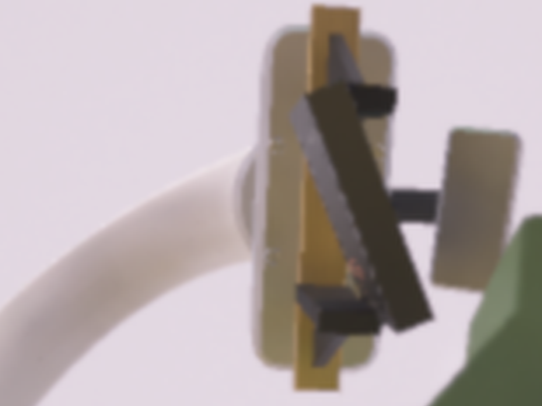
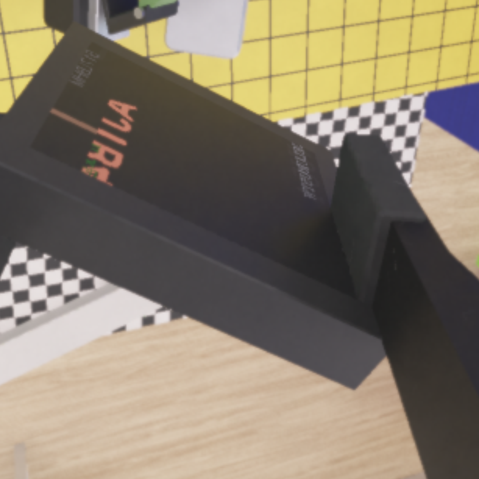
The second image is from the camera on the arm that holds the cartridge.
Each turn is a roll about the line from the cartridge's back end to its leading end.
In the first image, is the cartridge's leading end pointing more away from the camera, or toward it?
toward
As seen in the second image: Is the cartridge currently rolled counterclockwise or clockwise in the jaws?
clockwise
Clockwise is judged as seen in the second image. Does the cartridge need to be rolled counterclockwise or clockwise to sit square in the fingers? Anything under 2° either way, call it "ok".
counterclockwise
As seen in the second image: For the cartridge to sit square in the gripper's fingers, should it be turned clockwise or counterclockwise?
counterclockwise
